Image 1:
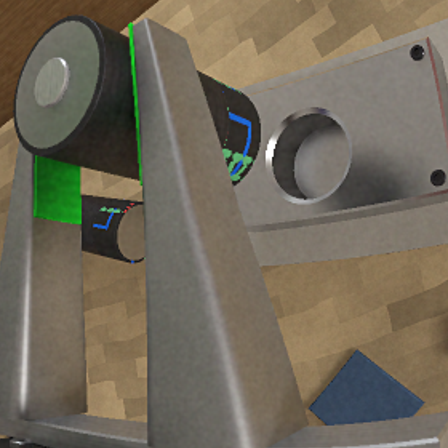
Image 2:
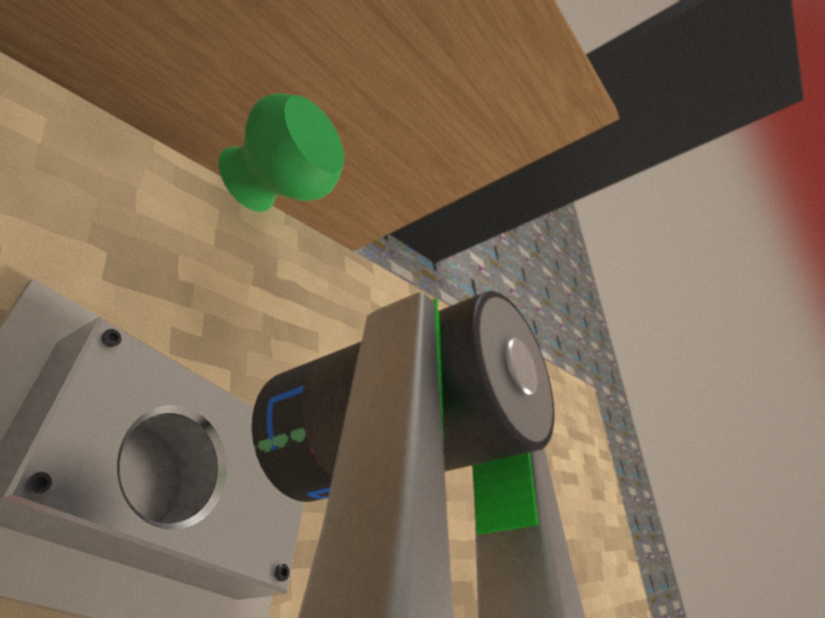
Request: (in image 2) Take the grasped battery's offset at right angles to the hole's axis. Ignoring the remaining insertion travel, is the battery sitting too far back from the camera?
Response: No.

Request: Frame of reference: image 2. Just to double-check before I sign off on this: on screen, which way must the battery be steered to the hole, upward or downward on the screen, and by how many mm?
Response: Upward, 2 mm
